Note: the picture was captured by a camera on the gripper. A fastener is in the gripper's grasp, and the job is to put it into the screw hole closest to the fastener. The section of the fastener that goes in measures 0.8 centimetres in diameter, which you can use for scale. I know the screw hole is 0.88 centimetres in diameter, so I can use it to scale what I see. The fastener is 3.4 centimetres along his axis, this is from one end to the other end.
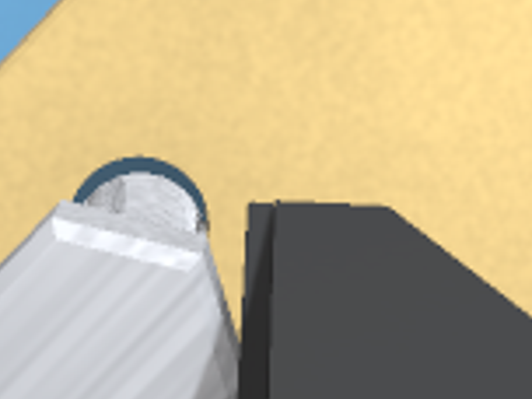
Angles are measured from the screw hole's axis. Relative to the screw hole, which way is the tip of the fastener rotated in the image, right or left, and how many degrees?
Right, 7 degrees

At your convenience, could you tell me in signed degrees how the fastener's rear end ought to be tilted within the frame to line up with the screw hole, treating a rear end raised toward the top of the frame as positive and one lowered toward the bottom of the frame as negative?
-3°
